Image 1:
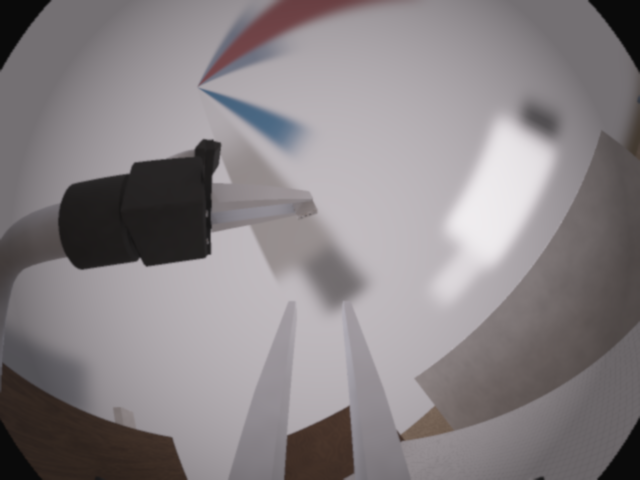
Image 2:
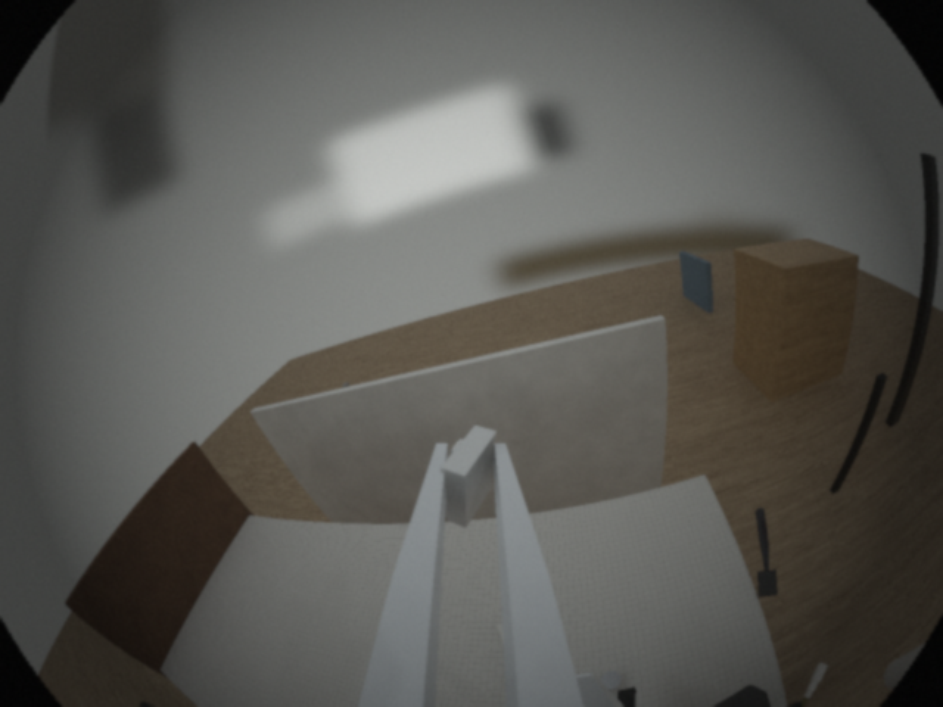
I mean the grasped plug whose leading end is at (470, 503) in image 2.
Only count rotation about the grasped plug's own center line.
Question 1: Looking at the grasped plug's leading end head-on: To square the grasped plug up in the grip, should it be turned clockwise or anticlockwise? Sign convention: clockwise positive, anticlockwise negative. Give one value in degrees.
26
